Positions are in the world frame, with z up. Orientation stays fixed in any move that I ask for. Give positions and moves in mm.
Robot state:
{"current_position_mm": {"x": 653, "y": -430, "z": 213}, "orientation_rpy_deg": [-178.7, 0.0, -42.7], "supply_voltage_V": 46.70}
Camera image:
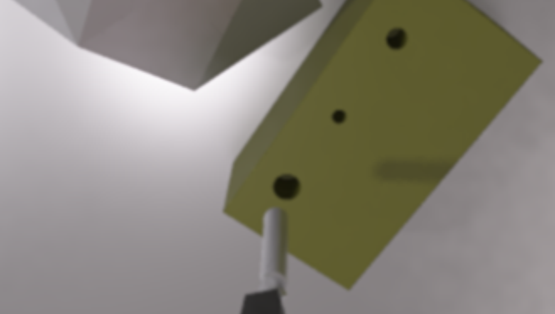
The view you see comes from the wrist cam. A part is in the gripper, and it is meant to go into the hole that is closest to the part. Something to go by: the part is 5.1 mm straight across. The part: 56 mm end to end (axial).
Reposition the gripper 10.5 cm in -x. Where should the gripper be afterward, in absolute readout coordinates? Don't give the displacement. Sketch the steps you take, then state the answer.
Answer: Now at {"x": 653, "y": -430, "z": 213}
Move by {"x": -105, "y": 0, "z": 0}
x: 653 - 105 = 548
y: -430 + 0 = -430
z: 213 + 0 = 213
Answer: {"x": 548, "y": -430, "z": 213}
